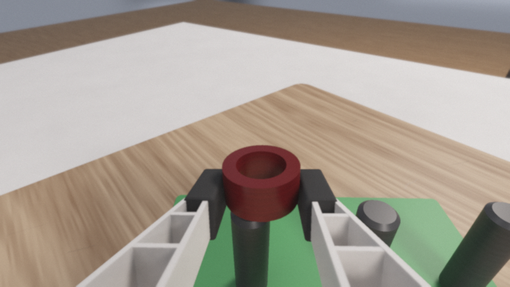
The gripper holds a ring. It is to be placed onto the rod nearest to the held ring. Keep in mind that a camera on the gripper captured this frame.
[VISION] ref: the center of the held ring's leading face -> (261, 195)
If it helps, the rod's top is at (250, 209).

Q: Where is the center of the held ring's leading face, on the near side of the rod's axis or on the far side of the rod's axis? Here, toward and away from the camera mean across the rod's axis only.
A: Near side
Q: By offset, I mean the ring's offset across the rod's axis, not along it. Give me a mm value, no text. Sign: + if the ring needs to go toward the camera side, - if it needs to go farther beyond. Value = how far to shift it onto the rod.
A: -1
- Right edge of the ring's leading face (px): (298, 195)
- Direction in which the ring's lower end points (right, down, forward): [0.02, 0.88, 0.48]
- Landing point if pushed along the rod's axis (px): (261, 212)
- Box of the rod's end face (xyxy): [234, 198, 265, 221]
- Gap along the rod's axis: 9 mm
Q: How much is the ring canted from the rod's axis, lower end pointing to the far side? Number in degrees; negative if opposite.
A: -6
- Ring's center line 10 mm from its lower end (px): (261, 175)
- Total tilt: 6°
